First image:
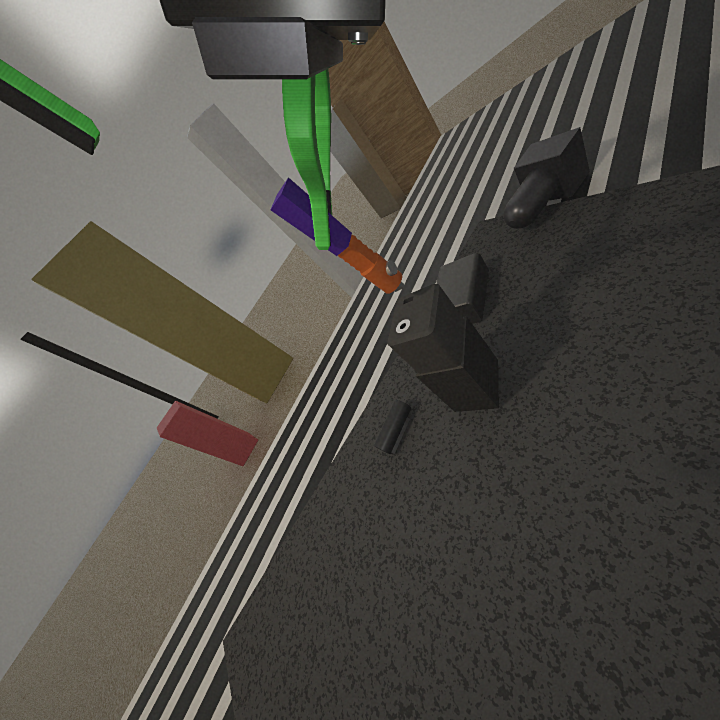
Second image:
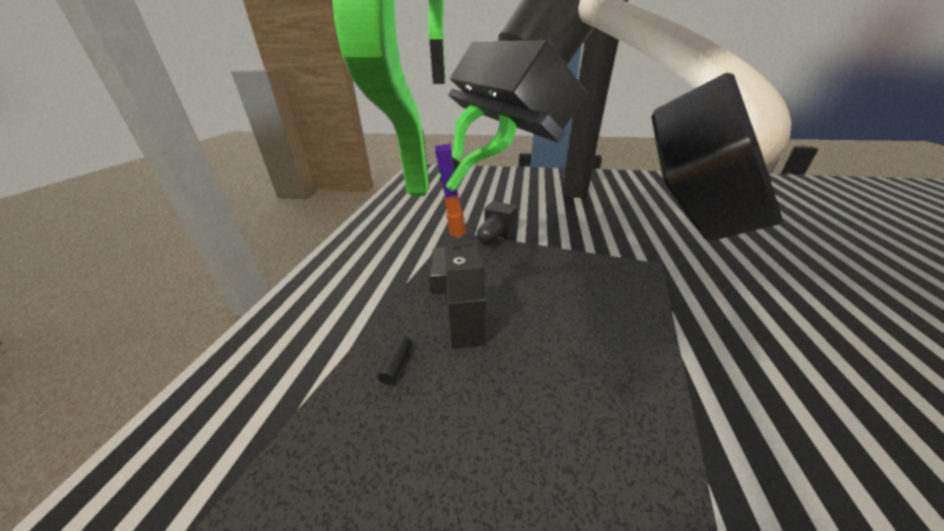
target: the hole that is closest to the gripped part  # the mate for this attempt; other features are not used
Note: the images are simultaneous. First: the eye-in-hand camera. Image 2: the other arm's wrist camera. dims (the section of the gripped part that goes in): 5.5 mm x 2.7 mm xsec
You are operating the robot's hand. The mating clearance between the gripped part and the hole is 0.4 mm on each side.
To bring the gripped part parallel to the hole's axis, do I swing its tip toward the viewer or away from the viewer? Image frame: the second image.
Toward
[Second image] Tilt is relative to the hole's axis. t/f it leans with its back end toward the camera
true
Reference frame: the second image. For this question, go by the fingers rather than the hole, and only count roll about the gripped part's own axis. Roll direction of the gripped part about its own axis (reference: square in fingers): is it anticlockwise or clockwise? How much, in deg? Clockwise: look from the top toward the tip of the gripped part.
Hard to tell from this view: probably between 44.0 degrees clockwise and 14.0 degrees clockwise. A closer look or another angle would help.
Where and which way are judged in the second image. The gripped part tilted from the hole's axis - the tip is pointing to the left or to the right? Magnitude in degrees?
Right, 6.0 degrees
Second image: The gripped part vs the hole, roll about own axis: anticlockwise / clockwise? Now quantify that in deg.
Can't tell exactly from this view: somewhere between 13.0 degrees clockwise and 18.0 degrees anticlockwise. I'd look again from closer, or from another side.
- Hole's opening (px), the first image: (408, 300)
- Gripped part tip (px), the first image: (399, 288)
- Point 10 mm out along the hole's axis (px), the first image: (397, 288)
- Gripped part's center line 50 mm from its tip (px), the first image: (320, 226)
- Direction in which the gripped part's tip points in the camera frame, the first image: [0.75, 0.38, 0.54]
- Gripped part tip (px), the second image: (458, 236)
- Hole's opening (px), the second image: (457, 247)
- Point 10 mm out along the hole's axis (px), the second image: (456, 236)
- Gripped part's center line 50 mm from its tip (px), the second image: (448, 176)
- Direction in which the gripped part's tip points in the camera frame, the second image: [0.12, 0.74, 0.66]
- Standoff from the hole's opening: 10 mm
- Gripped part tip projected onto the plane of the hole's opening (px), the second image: (459, 248)
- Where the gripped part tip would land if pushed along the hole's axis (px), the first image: (410, 300)
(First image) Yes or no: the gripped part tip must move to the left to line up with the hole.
Yes
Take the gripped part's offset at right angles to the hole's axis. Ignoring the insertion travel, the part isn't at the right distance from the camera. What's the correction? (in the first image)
Move it farther from the camera.
